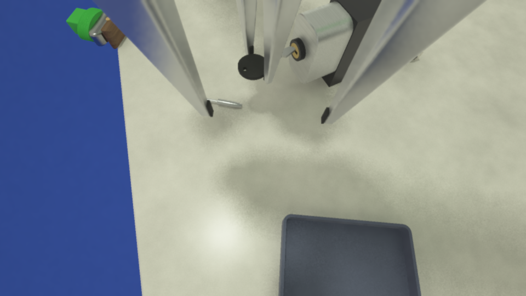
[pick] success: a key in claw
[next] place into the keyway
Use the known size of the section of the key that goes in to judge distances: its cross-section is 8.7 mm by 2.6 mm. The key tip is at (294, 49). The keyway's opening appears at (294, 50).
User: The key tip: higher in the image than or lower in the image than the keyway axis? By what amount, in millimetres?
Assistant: higher, 1 mm

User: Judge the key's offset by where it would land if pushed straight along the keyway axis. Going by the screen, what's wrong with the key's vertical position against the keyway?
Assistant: It's high

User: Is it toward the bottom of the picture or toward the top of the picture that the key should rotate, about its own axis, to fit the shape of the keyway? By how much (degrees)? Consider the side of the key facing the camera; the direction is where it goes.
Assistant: Can't tell exactly from this view: somewhere between 17° up and 31° down. I'd look again from closer, or from another side.

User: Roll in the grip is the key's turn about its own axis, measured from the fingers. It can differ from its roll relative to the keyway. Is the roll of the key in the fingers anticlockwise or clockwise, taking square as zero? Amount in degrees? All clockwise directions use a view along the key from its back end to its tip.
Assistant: Hard to tell from this view: somewhere between 34° clockwise and 13° anticlockwise. A closer look or another angle would help.

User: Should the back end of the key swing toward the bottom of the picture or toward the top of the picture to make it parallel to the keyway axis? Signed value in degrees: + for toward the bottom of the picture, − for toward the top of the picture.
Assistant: -2

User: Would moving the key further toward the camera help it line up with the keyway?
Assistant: No

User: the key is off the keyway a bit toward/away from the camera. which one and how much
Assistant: toward, 8 mm

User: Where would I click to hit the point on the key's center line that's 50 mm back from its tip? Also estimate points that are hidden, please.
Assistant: (247, 68)

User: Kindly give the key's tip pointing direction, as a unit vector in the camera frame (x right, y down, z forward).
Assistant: [0.87, -0.45, 0.22]

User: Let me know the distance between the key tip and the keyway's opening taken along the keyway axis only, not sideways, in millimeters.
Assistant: 4 mm

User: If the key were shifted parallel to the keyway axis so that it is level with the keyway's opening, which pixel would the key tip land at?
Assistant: (298, 47)

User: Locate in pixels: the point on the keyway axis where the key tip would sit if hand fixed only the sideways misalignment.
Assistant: (291, 51)

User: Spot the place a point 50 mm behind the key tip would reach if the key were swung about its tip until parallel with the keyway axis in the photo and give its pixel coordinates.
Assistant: (246, 67)
